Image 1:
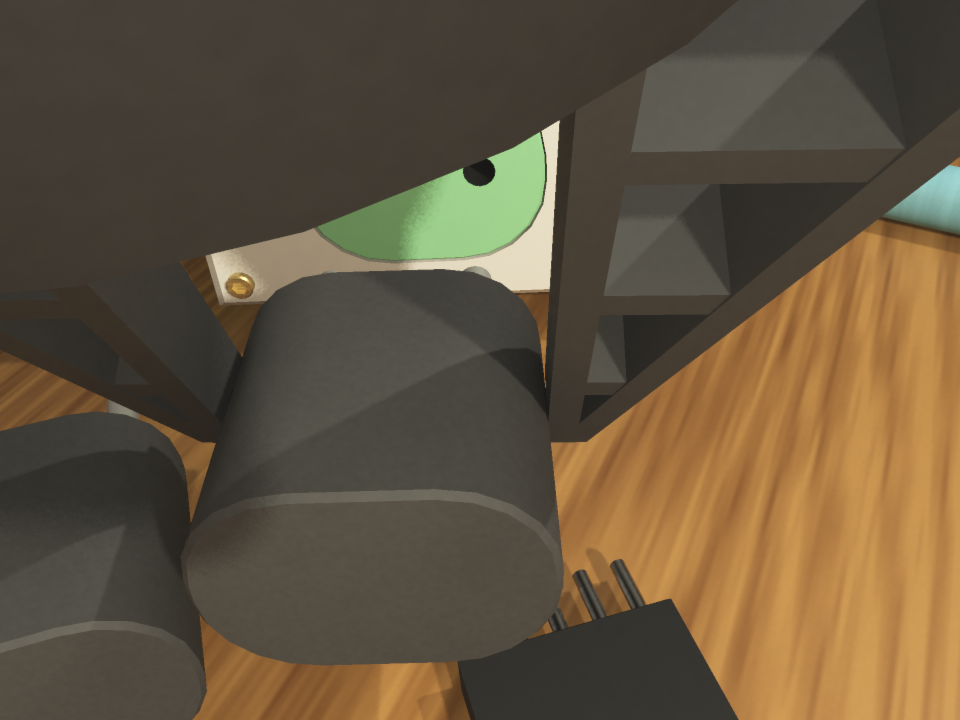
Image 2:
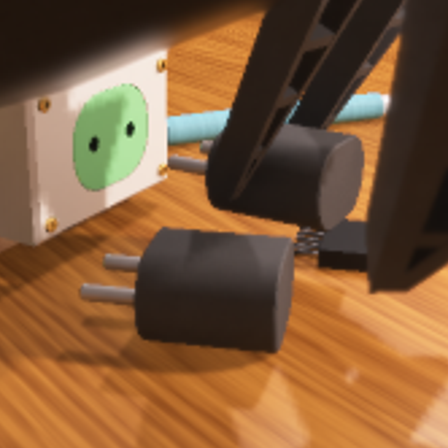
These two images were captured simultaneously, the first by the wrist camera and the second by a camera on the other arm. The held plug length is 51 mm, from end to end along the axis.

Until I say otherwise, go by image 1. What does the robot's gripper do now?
Turn the held plug 2 deg counterclockwise, as seen from its rear end. Move the held plug 1.3 mm towards the camera. Then slide it straight in.
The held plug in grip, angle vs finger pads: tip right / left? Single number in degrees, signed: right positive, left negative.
-2
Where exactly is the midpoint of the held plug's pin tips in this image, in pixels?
(404, 280)
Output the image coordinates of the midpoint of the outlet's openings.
(418, 174)
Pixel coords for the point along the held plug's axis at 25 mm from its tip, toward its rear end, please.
(392, 402)
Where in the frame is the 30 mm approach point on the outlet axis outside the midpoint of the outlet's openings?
(401, 280)
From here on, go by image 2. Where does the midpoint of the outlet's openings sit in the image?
(112, 136)
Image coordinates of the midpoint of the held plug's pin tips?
(186, 154)
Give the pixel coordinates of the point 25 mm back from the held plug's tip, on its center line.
(260, 167)
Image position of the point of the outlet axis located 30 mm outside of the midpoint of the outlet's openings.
(192, 151)
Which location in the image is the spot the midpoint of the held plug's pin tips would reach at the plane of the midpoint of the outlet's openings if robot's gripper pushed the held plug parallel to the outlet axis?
(112, 140)
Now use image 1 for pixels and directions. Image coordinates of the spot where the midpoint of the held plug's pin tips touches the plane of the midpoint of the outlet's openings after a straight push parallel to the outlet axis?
(419, 182)
